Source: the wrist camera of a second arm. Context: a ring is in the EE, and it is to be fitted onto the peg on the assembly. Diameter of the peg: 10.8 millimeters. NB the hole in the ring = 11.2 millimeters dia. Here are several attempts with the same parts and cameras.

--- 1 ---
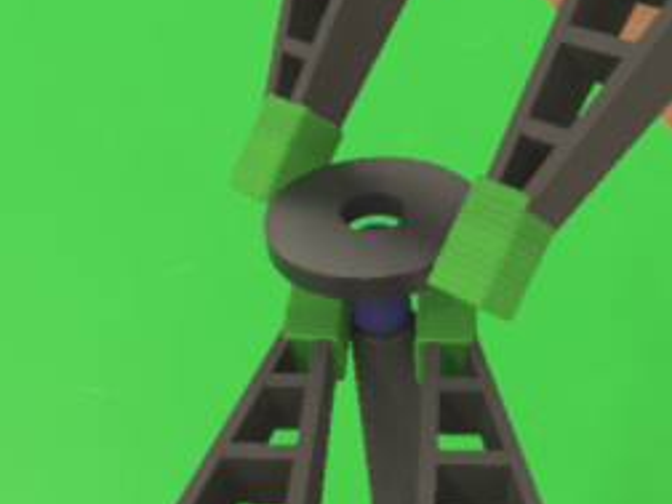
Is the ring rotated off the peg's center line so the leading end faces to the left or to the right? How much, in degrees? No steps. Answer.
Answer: 0 deg

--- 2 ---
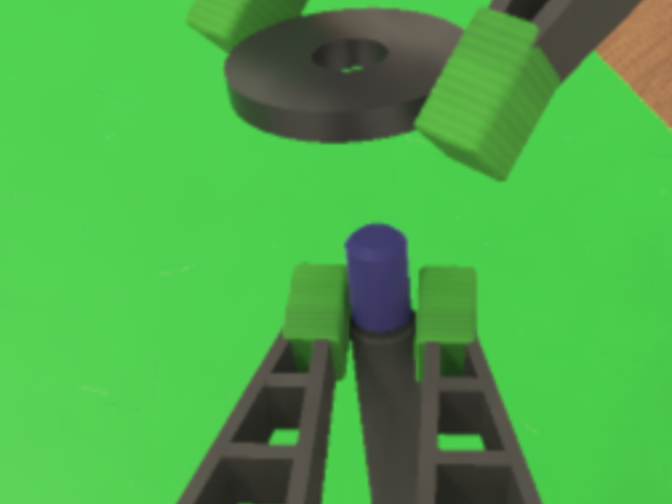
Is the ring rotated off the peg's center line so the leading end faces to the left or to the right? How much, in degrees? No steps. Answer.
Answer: 0 deg

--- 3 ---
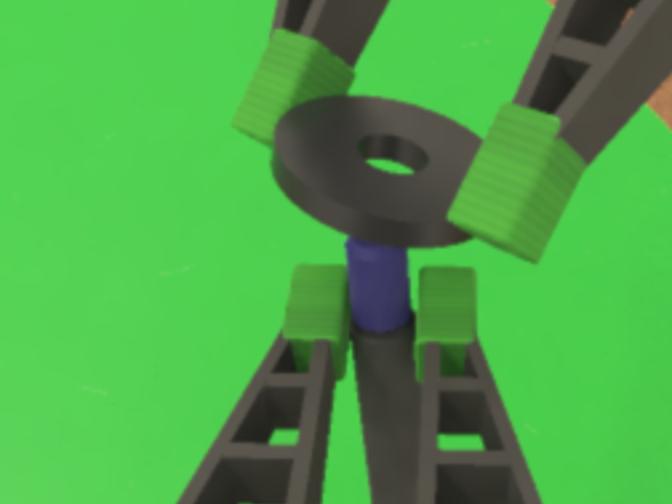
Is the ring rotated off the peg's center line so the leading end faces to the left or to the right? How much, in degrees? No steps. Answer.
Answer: Left, 16 deg

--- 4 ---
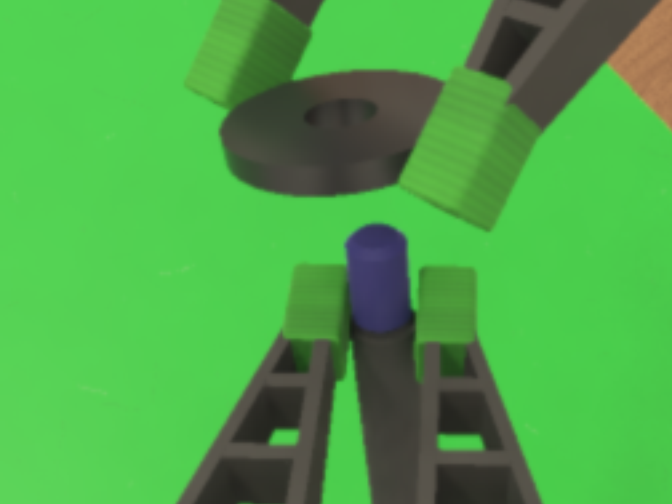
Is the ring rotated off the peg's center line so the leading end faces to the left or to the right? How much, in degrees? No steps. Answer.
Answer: Right, 2 deg

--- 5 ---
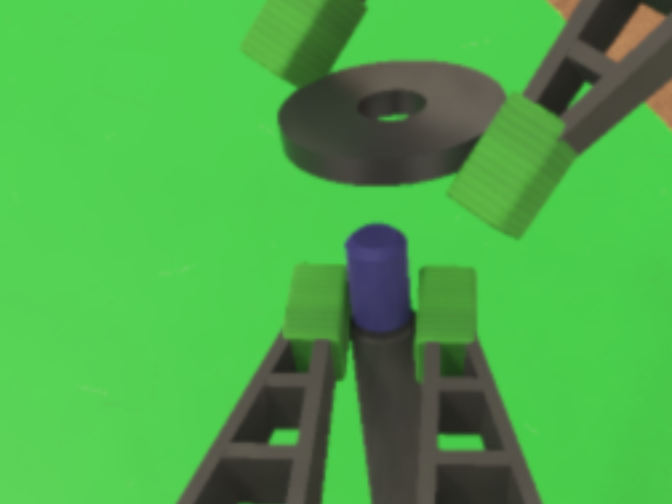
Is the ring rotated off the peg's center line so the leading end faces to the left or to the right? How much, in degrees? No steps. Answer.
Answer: Right, 1 deg

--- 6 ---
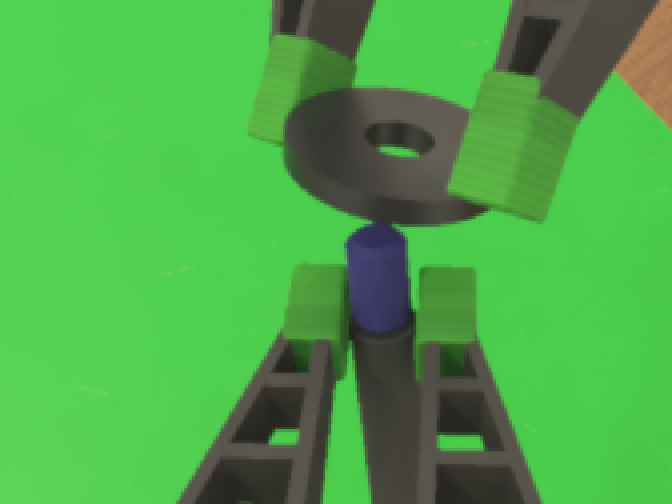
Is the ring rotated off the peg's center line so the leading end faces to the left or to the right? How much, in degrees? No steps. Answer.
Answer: Left, 11 deg
